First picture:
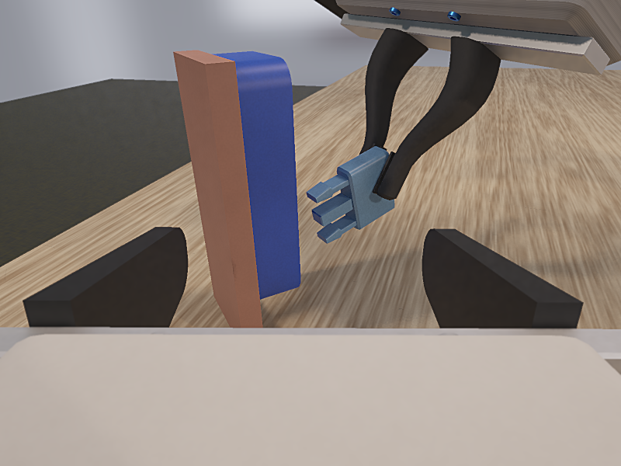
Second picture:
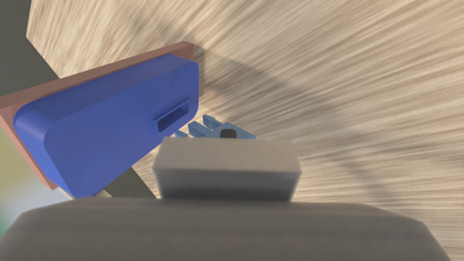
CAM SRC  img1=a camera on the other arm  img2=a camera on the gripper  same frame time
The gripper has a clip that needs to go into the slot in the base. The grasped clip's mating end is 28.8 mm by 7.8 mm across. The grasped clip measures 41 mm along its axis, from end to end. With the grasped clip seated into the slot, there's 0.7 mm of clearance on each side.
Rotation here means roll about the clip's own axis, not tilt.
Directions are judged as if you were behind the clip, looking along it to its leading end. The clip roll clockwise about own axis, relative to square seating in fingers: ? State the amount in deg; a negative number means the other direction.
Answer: -1
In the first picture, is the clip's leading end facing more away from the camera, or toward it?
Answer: toward
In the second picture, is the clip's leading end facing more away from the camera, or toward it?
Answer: away
